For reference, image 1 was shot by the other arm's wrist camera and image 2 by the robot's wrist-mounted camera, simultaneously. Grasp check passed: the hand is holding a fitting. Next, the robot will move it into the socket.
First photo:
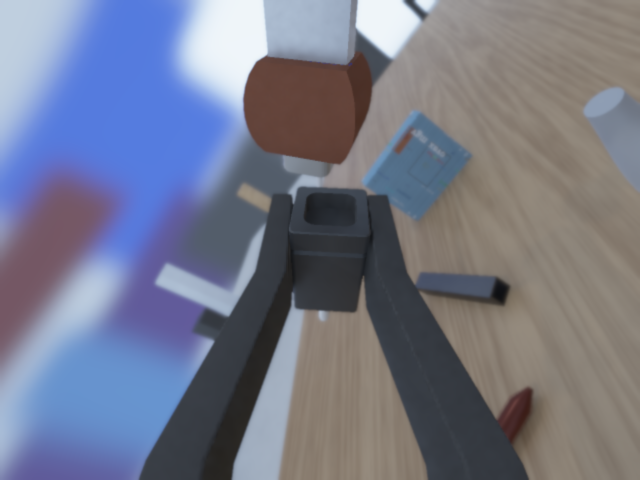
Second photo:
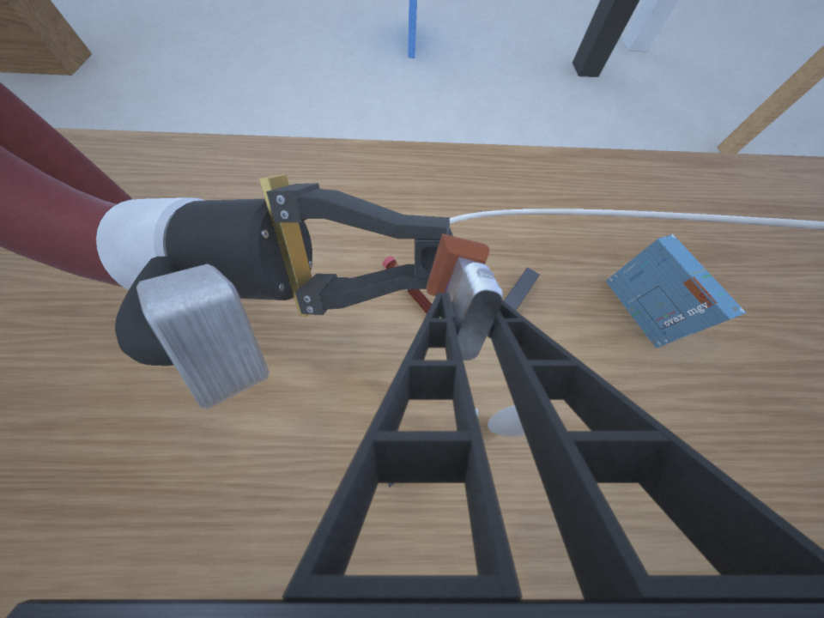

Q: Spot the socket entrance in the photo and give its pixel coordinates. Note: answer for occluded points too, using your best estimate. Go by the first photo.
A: (330, 208)
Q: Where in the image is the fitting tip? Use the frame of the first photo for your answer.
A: (311, 163)
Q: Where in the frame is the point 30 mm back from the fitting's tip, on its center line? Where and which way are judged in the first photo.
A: (311, 48)
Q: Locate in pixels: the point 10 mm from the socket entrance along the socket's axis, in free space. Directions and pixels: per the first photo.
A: (332, 180)
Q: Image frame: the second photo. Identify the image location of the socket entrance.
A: (434, 260)
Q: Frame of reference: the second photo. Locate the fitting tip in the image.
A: (451, 255)
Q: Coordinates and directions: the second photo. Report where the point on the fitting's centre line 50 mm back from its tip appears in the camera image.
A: (467, 303)
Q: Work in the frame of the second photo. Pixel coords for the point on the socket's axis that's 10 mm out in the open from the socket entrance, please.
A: (436, 267)
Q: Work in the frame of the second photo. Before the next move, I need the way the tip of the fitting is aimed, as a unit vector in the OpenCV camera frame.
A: [0.00, -0.51, 0.86]
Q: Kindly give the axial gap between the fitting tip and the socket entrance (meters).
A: 0.0103 m
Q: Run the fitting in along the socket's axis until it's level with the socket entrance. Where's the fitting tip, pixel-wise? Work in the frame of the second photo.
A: (449, 249)
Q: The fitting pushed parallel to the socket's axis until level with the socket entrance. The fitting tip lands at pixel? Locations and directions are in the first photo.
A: (311, 192)
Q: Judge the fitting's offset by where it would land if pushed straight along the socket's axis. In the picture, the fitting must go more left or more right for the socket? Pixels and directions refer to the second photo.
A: More left
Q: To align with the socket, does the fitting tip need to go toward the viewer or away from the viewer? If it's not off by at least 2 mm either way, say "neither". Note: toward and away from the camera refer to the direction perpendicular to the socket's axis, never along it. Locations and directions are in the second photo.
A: away
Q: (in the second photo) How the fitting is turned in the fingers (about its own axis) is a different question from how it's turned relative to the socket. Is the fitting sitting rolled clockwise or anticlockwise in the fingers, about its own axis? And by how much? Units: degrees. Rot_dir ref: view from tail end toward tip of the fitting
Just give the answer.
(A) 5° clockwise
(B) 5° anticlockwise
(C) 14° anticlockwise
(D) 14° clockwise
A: D
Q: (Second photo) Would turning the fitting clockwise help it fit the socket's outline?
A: No.
